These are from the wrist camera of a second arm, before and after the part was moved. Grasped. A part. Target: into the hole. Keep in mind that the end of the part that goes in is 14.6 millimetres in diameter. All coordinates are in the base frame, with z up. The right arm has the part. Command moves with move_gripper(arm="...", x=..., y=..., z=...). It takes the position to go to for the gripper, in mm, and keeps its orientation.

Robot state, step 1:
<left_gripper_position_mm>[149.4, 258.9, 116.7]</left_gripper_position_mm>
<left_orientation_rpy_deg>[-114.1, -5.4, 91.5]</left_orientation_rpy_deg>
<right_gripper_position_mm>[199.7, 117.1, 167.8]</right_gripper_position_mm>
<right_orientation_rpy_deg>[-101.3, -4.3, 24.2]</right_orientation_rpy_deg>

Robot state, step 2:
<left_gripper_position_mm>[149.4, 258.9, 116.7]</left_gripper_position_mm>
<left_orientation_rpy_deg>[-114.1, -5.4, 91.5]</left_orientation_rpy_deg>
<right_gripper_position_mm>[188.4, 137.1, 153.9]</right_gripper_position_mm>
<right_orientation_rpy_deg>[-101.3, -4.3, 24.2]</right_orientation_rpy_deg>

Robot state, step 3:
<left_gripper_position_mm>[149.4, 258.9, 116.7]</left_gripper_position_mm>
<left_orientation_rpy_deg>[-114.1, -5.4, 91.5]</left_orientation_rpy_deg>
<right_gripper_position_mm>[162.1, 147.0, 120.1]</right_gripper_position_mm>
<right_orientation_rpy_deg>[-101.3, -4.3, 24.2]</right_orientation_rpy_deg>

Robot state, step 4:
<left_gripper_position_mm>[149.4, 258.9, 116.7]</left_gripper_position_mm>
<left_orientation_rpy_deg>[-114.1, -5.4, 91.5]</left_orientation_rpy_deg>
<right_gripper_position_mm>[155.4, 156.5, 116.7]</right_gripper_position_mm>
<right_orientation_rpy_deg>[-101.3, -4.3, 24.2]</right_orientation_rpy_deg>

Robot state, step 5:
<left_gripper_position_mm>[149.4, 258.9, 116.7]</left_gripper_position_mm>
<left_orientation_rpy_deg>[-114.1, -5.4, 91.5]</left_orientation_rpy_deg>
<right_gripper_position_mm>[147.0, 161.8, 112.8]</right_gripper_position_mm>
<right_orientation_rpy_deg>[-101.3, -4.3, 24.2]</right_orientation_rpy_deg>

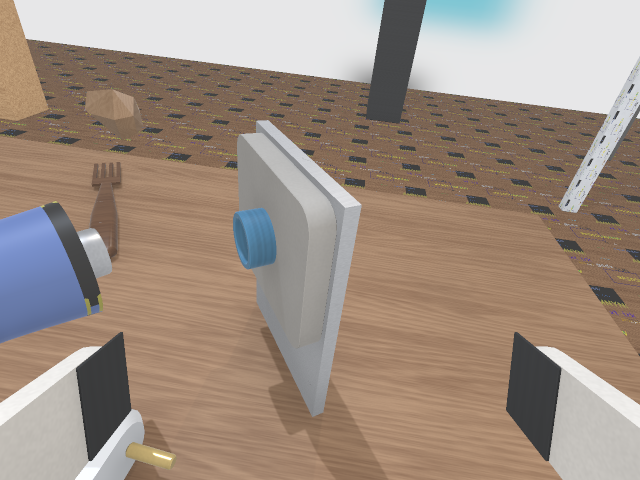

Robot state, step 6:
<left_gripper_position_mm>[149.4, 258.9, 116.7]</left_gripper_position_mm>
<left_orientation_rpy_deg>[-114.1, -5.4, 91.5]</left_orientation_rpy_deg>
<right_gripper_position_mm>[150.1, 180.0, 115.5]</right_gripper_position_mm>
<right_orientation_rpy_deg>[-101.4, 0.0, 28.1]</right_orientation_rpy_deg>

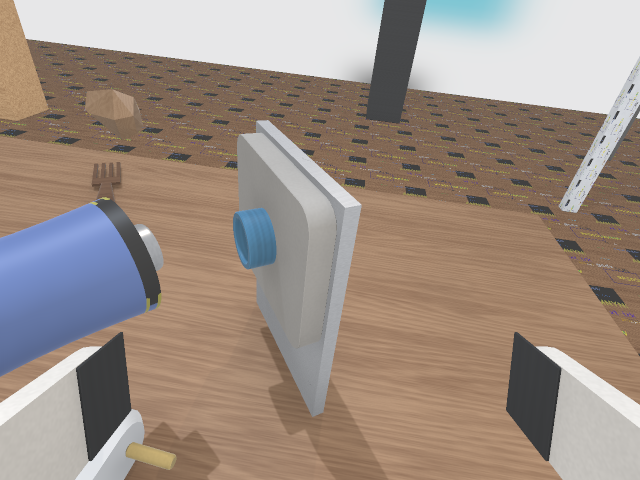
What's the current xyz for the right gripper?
[150.1, 180.0, 115.5]
